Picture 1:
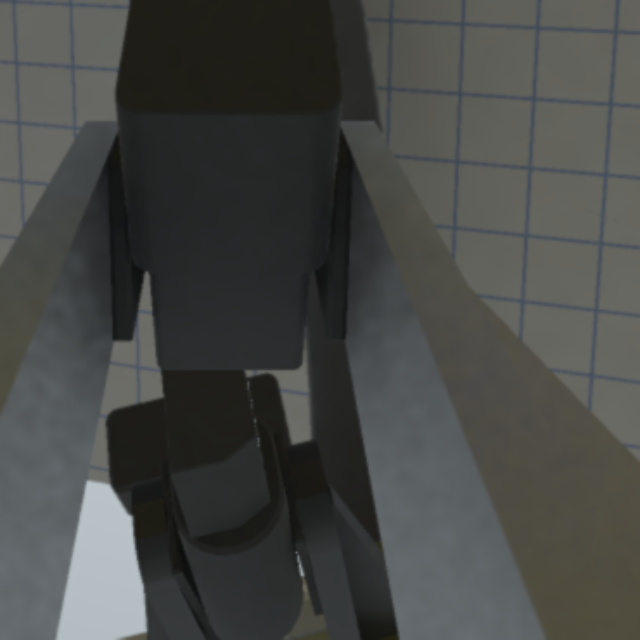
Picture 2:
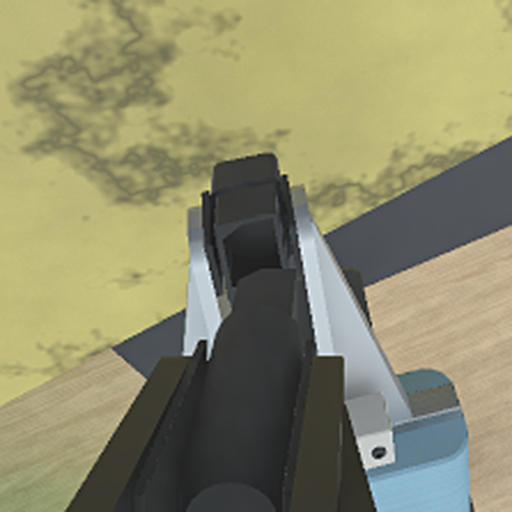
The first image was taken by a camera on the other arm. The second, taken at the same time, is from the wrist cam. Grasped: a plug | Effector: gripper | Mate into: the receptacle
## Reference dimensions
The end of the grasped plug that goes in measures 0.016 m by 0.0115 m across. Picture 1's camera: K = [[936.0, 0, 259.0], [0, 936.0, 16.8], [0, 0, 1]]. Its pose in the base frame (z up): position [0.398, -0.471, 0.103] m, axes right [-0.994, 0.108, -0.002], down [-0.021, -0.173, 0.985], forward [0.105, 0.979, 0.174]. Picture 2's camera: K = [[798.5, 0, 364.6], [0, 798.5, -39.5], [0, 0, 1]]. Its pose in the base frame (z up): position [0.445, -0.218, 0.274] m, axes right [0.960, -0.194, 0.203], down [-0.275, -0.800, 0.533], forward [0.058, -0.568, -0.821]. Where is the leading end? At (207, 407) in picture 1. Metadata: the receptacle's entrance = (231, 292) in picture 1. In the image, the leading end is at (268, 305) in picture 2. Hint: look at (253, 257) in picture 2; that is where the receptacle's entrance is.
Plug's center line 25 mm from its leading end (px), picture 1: (232, 503)
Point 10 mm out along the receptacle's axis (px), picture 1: (231, 345)
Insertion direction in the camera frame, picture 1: [0.02, -0.80, -0.60]
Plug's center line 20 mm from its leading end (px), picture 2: (257, 371)
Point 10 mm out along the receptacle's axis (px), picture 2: (253, 278)
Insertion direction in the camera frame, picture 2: [-0.15, -0.10, 0.98]
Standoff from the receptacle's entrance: 29.4 mm
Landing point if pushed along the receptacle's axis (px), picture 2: (263, 240)
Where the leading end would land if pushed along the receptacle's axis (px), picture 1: (203, 266)
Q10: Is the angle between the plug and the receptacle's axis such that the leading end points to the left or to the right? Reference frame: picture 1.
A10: Left
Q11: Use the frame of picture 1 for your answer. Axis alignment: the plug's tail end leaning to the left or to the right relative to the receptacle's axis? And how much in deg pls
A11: Right, 8°
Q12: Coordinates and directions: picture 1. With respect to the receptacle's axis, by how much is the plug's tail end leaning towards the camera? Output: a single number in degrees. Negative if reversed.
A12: 2
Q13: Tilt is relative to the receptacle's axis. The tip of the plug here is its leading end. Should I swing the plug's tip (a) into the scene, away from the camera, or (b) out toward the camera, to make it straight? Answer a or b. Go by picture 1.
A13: b
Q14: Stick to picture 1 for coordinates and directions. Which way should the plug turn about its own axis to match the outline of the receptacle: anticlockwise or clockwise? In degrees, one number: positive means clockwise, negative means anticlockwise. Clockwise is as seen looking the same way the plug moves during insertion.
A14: -9
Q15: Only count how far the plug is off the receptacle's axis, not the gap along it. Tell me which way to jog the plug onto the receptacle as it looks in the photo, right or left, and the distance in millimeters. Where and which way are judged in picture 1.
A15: Right, 3.1 millimeters
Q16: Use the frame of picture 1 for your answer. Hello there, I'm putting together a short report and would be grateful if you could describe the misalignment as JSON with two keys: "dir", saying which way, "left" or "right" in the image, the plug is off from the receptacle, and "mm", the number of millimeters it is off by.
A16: {"dir": "left", "mm": 3.1}
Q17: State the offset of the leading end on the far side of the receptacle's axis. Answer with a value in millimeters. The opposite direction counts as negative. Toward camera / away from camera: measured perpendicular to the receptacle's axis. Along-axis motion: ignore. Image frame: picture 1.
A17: 3.6
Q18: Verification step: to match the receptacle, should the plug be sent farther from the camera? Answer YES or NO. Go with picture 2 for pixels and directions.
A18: YES
